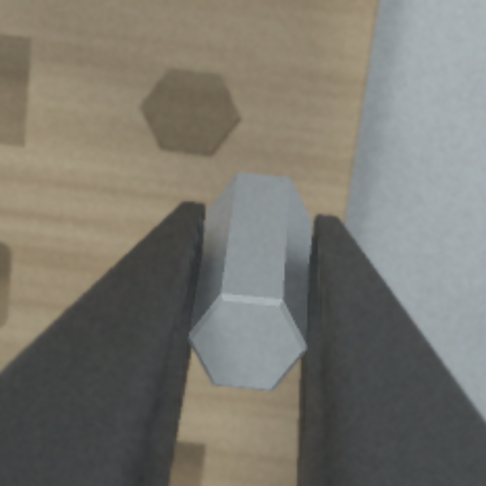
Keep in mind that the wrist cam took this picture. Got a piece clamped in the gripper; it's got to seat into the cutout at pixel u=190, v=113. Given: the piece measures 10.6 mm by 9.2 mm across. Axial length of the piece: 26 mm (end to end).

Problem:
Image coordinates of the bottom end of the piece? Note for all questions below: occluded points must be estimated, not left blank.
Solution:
x=259, y=214
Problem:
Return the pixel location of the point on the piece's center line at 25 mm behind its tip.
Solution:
x=247, y=340
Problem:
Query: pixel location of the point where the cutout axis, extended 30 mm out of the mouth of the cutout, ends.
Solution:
x=164, y=228
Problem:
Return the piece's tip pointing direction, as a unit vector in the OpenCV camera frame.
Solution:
[0.03, -0.39, 0.92]
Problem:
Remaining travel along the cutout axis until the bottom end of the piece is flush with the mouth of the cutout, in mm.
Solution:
24 mm
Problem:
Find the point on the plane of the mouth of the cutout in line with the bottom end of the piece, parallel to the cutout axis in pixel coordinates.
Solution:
x=268, y=123
